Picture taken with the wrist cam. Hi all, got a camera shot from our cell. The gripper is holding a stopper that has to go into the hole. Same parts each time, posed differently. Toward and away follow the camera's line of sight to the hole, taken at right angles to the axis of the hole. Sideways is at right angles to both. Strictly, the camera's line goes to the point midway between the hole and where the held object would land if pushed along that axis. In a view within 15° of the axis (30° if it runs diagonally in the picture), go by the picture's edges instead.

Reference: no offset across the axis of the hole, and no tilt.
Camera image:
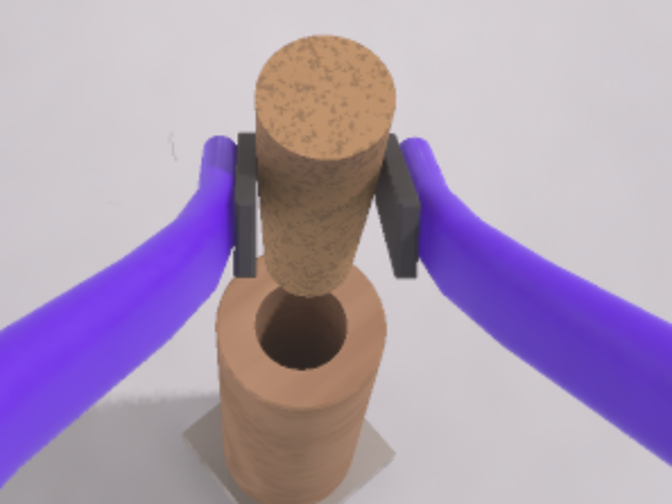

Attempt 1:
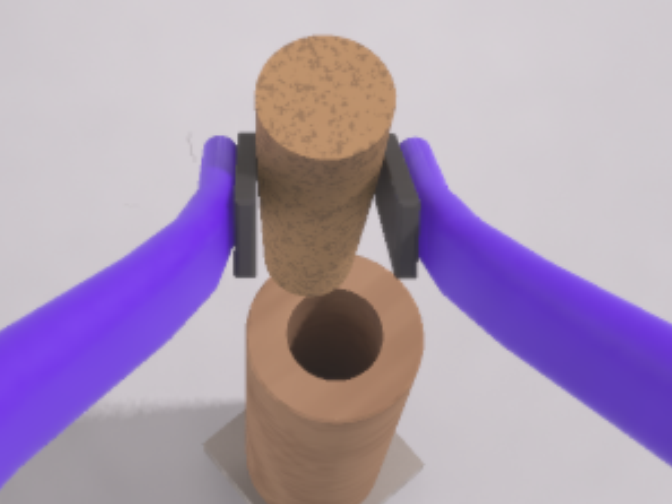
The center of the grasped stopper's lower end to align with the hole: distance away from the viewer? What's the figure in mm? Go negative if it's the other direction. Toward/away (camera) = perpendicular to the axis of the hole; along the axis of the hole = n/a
-3.1
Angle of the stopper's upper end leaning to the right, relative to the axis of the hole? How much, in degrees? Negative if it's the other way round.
0.0
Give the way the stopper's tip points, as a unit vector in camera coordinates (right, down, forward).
[-0.02, 0.45, 0.89]

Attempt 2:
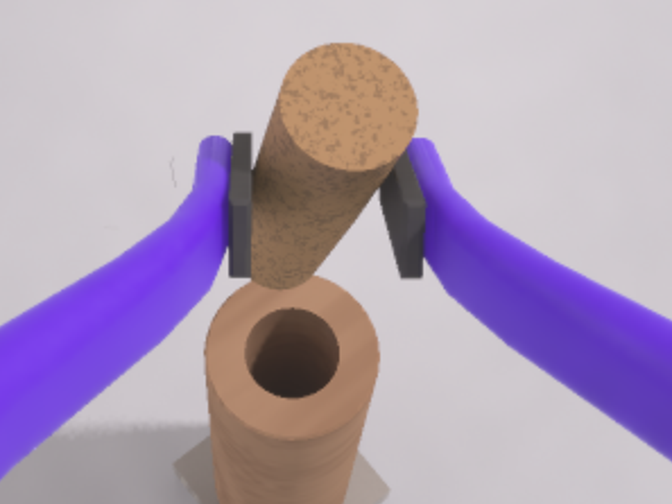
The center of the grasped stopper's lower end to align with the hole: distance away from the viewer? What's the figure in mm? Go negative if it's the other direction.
-4.9
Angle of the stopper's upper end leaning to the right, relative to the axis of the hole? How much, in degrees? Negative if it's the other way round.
8.6
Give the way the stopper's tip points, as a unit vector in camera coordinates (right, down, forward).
[-0.17, 0.40, 0.90]

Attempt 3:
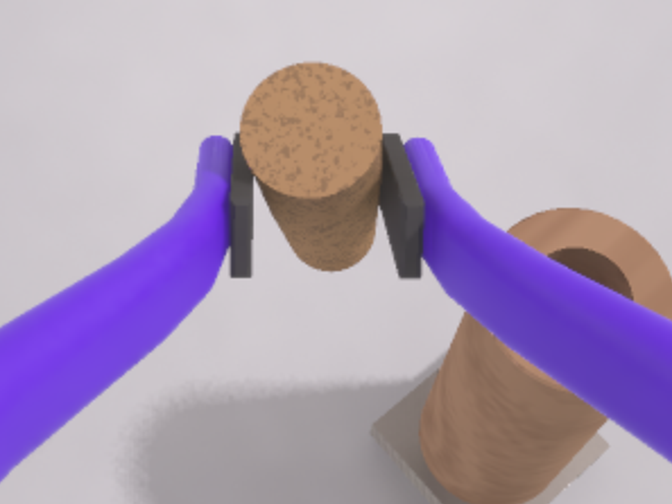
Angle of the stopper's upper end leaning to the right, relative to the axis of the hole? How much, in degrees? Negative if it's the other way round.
-2.0
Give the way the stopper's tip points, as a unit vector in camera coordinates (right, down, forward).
[0.09, 0.29, 0.95]
